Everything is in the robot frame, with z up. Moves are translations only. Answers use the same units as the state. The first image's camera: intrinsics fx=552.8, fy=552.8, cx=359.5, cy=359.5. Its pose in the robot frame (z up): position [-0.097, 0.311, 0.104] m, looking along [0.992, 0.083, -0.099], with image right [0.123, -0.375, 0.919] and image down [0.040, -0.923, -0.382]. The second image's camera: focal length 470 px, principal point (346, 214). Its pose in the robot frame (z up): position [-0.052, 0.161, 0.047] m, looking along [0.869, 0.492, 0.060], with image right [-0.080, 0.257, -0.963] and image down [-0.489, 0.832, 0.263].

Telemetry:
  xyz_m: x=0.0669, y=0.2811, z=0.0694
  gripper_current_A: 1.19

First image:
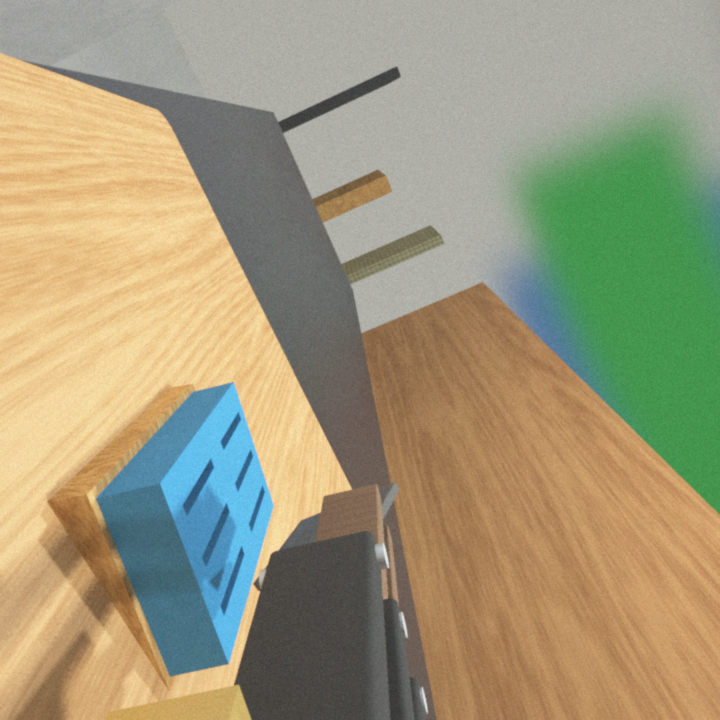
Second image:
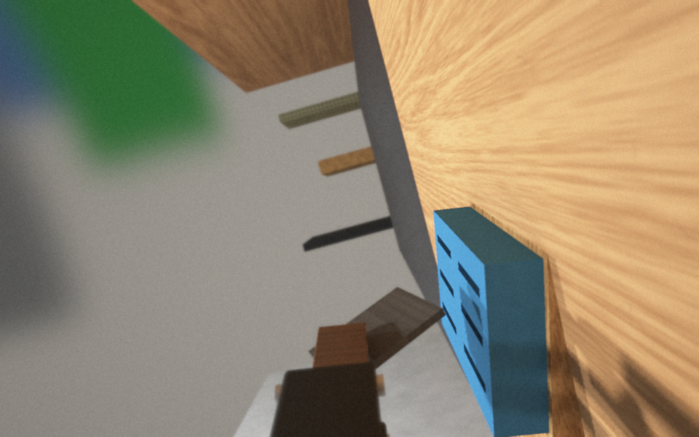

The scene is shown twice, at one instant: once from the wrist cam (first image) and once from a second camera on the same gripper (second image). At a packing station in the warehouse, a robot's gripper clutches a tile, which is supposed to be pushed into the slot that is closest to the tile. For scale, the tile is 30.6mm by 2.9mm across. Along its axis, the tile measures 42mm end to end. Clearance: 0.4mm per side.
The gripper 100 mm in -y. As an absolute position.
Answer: x=0.0669, y=0.1811, z=0.0694
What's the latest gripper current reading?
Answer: 1.19 A
